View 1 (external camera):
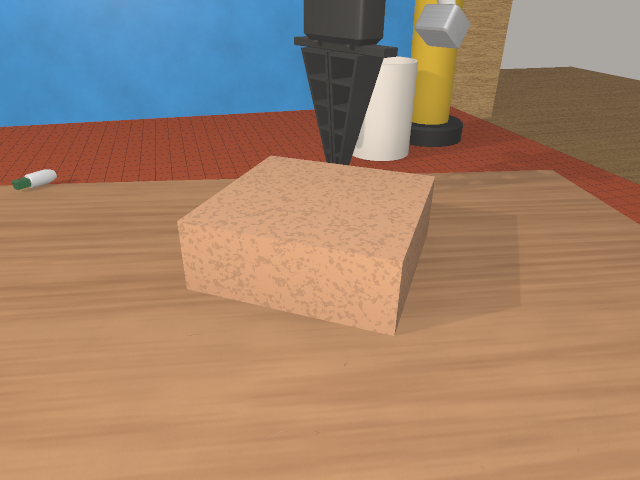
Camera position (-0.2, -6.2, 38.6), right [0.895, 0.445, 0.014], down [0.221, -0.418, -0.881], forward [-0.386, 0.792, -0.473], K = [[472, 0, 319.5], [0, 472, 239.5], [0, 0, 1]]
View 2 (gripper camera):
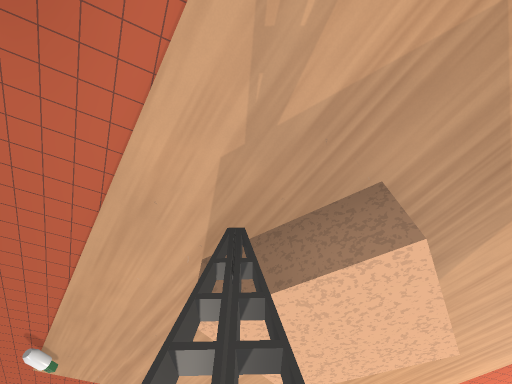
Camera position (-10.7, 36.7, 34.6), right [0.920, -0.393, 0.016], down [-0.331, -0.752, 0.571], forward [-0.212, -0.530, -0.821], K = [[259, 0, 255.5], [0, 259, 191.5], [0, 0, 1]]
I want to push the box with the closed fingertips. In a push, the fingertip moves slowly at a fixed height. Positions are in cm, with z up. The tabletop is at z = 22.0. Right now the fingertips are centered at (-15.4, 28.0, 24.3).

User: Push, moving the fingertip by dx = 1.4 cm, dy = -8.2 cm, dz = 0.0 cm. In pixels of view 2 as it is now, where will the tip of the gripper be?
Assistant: (305, 305)

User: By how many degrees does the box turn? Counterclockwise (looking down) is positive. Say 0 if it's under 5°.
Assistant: 7

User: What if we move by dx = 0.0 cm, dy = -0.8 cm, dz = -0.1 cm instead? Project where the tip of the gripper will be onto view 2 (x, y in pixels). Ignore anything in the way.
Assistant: (242, 241)

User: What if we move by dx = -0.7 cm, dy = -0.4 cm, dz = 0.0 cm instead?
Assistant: (228, 240)

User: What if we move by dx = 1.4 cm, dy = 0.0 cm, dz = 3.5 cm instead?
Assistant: (262, 281)
